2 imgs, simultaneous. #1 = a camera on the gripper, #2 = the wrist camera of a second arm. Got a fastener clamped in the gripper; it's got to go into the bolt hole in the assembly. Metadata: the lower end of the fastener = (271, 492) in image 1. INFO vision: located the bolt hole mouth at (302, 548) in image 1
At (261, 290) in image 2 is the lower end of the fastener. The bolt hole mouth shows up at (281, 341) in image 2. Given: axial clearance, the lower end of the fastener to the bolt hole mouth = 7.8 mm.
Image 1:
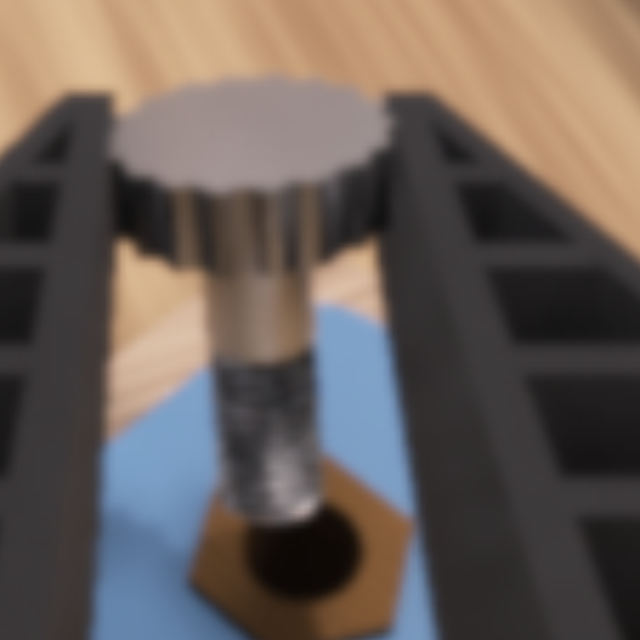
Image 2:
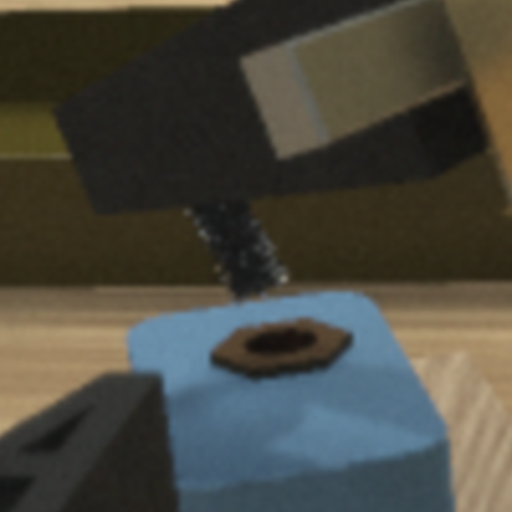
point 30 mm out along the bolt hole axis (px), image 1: (324, 294)
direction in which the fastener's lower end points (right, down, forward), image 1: [0.07, 0.90, 0.42]
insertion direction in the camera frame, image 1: [0.00, 0.69, 0.72]
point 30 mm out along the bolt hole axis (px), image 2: (251, 111)
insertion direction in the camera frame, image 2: [0.04, 0.91, 0.42]
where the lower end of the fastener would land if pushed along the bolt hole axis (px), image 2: (269, 349)
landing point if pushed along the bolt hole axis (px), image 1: (267, 549)
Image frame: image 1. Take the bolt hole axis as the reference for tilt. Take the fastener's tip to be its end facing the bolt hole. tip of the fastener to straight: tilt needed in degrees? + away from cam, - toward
+21°
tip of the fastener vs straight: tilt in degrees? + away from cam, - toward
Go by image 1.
-21°
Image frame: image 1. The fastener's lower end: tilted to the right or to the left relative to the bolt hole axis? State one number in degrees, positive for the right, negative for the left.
6
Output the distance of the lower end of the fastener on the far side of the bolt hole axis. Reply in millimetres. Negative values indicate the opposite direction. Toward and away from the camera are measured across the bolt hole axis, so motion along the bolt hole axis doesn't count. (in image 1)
0
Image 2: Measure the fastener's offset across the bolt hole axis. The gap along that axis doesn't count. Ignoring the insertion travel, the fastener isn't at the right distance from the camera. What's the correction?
Move it farther from the camera.
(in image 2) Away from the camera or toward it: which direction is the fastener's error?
Toward the camera.
